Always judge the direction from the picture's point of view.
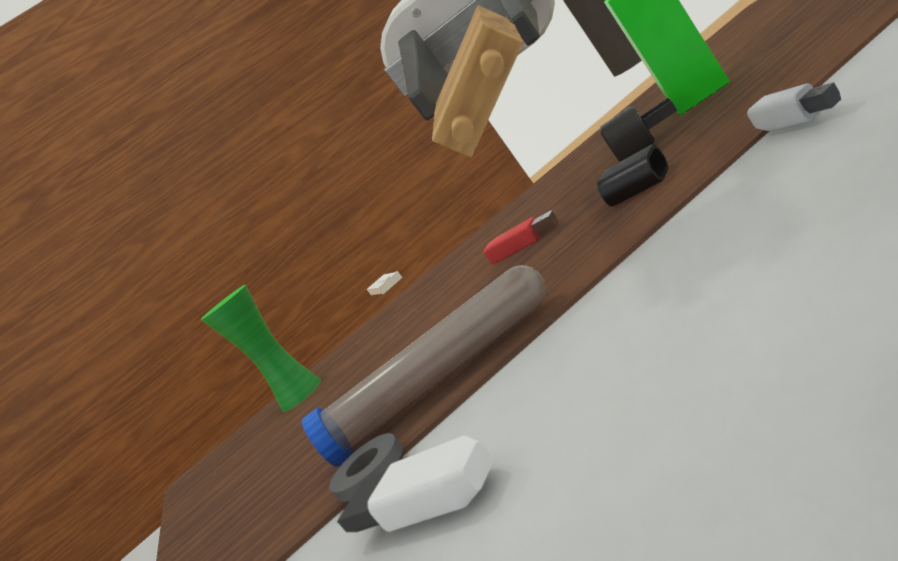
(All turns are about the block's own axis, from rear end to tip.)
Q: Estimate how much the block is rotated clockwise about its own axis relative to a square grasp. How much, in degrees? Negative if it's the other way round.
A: -30
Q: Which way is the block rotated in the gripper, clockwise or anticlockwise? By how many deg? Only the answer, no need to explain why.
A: anticlockwise, 30°
